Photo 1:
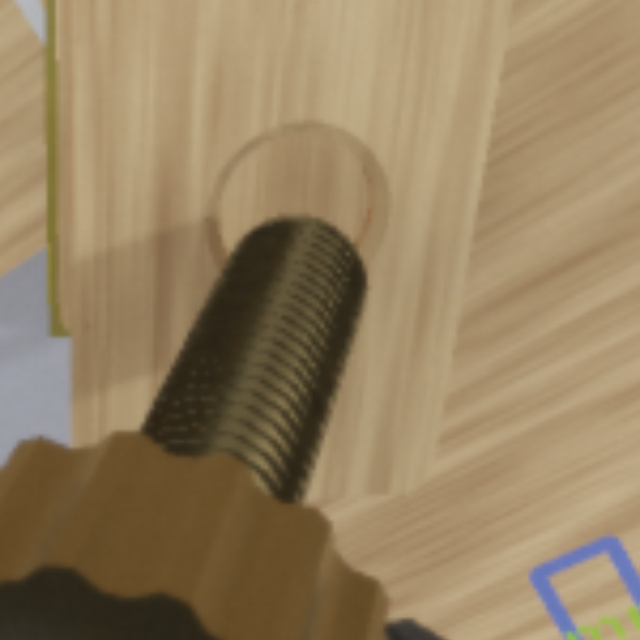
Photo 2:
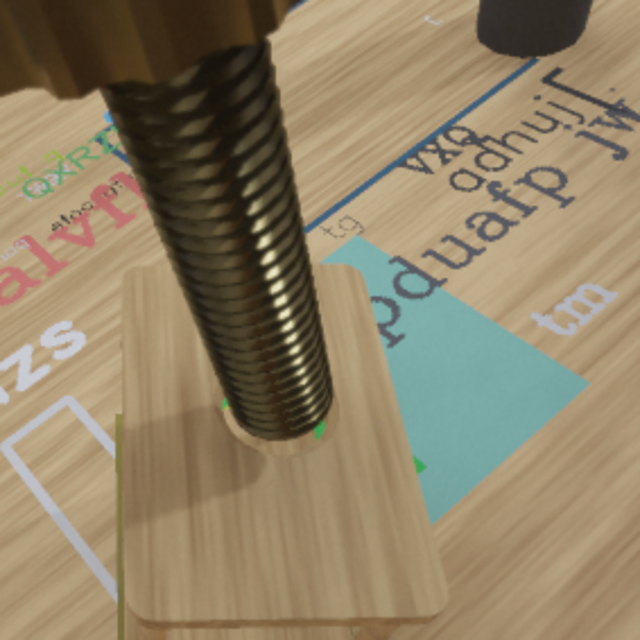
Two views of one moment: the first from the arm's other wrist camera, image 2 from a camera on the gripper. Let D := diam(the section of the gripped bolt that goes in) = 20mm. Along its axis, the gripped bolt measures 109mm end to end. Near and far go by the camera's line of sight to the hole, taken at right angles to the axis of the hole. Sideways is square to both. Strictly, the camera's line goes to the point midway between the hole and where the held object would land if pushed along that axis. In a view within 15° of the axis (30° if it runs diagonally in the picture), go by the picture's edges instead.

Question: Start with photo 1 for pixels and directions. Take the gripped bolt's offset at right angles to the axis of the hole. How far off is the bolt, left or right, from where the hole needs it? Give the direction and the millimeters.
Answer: 3.8 mm left

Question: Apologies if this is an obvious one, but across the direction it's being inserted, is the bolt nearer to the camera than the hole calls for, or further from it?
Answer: further

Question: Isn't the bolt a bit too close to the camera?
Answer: No
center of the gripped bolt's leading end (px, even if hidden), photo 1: x=295, y=284
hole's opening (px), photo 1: x=297, y=217
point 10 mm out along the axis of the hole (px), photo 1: x=309, y=243
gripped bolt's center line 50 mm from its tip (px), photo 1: x=222, y=463
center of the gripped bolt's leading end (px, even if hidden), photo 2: x=281, y=397
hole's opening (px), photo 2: x=276, y=403
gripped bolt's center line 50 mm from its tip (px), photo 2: x=227, y=213
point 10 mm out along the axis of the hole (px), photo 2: x=284, y=374
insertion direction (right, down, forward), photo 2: [0.00, 0.59, 0.81]
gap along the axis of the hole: 10.4 mm
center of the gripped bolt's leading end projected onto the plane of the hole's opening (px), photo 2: x=272, y=425
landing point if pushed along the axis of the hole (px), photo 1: x=284, y=256
